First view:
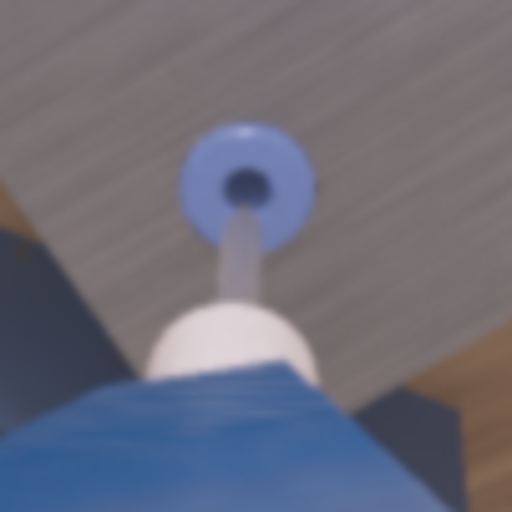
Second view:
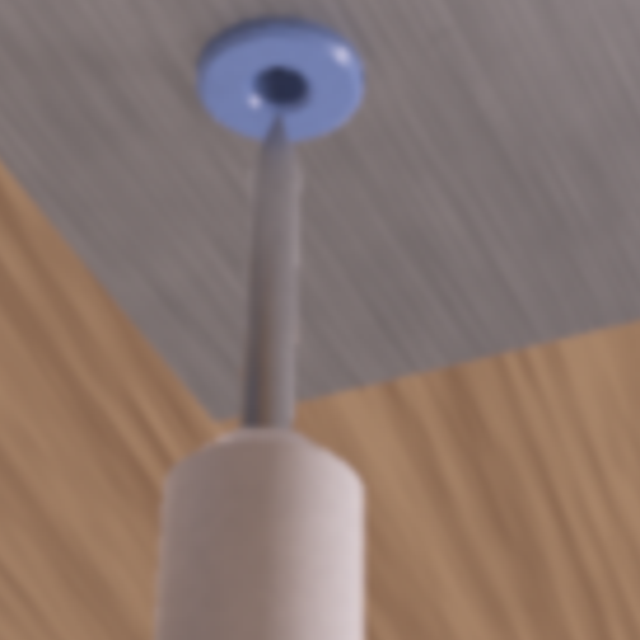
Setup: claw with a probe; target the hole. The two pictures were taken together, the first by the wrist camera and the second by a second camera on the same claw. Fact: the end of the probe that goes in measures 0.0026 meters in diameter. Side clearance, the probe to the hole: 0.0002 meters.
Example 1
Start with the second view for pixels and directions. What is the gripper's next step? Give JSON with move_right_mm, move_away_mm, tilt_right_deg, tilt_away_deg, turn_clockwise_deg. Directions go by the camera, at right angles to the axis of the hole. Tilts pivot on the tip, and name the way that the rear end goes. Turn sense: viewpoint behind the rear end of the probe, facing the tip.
{"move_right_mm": 0.0, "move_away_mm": 0.0, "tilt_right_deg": 0, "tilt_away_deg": 0, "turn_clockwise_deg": 0}
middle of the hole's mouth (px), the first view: (247, 193)
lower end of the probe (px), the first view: (245, 205)
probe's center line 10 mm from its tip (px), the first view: (240, 275)
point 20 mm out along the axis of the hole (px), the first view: (234, 338)
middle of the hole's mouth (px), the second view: (279, 90)
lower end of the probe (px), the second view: (277, 116)
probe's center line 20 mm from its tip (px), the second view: (265, 436)
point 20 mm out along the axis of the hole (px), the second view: (267, 403)
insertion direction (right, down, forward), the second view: [0.00, -0.81, 0.59]
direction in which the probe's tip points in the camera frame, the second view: [0.00, -0.81, 0.58]
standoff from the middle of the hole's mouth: 1.8 mm
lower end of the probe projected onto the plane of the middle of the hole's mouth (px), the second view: (278, 90)
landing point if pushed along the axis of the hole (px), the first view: (246, 194)
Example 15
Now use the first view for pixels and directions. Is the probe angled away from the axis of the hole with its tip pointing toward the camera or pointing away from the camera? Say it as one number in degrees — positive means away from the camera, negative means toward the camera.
0
